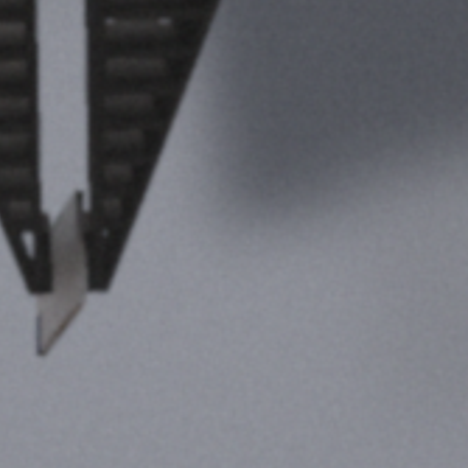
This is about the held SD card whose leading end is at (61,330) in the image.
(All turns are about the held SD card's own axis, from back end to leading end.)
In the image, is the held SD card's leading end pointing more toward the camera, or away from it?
toward
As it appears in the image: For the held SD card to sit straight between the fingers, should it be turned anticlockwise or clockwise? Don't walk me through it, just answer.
anticlockwise
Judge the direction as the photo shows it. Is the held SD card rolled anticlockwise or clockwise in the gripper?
clockwise
